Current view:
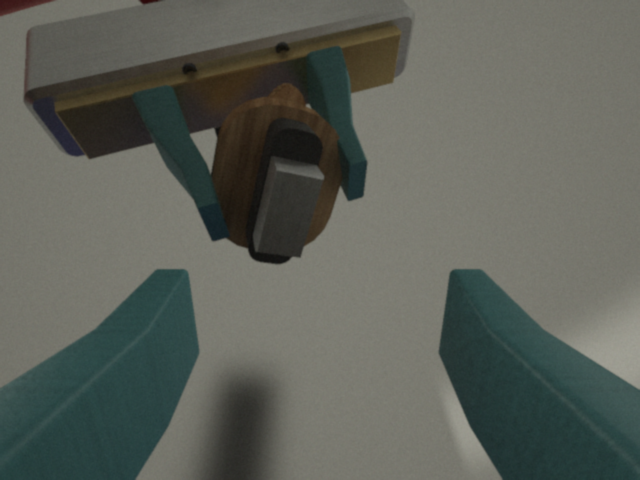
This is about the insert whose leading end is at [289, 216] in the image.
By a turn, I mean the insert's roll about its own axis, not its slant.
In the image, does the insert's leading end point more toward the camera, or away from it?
toward
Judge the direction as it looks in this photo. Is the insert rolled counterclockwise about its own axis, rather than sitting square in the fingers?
no
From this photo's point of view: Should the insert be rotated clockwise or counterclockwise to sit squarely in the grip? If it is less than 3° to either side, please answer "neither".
counterclockwise
